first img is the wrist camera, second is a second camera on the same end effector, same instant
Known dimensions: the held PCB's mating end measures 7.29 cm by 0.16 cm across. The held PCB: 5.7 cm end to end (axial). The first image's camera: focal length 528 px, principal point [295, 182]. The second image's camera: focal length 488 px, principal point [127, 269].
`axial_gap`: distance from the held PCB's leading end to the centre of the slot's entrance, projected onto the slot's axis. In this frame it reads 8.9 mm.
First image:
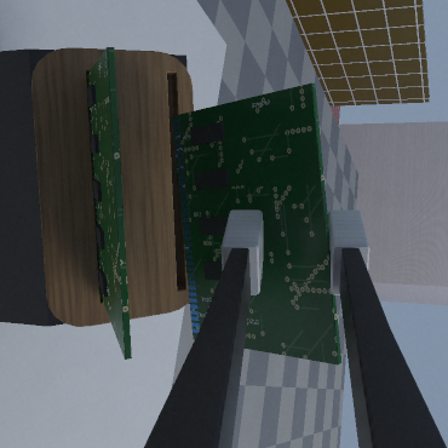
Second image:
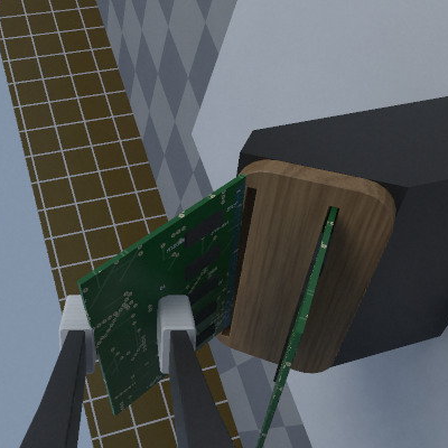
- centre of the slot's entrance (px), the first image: [176, 183]
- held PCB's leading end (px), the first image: [183, 227]
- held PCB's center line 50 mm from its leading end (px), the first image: [304, 224]
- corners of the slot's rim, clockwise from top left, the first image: [167, 73], [175, 73], [185, 288], [177, 289]
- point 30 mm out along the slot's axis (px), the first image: [200, 191]
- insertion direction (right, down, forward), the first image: [-0.43, -0.07, 0.90]
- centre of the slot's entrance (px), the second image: [237, 273]
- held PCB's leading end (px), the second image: [235, 260]
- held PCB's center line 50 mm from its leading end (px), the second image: [119, 346]
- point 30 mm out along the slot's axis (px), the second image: [210, 331]
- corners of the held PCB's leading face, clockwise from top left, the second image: [242, 177], [246, 179], [230, 321], [227, 319]
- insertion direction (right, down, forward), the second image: [0.43, -0.63, 0.64]
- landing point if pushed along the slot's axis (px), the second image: [242, 245]
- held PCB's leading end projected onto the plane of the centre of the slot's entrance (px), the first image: [177, 223]
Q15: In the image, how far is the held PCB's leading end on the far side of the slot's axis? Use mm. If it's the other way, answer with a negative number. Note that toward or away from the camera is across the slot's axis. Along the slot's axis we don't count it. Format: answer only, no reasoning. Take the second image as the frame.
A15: -13.6
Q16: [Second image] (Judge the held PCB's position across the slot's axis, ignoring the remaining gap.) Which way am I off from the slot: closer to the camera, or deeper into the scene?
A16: Closer to the camera.
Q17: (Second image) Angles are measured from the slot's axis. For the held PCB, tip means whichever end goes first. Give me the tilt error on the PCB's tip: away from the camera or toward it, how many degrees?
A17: Toward the camera, 12°
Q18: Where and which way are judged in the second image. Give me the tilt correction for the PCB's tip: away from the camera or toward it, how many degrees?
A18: Away from the camera, 12°
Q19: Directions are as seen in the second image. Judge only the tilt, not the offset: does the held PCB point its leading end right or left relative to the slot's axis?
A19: right
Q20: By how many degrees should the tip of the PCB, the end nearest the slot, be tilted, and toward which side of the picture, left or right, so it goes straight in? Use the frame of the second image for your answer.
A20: 24° to the left
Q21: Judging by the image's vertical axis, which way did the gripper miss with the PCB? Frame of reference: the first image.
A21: Down
